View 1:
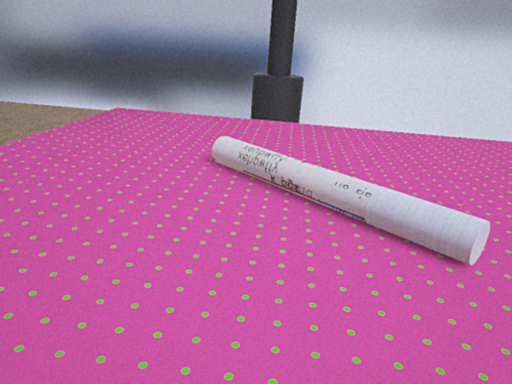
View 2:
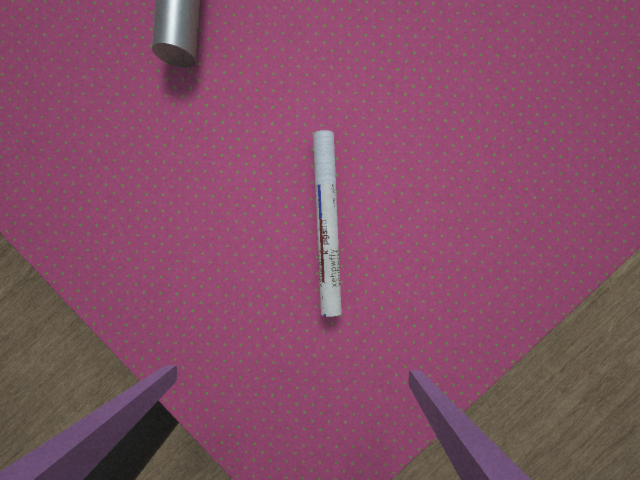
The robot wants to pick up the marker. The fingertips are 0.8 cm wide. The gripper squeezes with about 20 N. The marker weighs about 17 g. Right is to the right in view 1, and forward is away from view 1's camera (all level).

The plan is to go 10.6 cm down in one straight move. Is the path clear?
No
